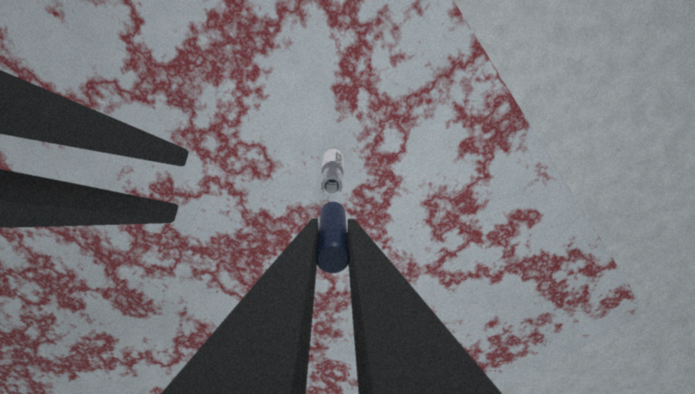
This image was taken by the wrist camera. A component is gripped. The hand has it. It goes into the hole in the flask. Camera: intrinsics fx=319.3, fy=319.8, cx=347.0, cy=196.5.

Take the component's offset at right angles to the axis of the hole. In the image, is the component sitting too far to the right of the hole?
Yes
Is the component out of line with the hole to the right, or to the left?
right
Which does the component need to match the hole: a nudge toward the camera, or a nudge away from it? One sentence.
It needs a nudge toward the camera.
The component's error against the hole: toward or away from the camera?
Away
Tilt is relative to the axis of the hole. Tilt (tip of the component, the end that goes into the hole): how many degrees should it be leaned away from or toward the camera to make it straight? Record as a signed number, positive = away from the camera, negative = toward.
-4.7°
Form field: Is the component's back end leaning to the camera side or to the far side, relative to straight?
The back end leans 4.7° to the camera side.
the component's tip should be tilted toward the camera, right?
yes
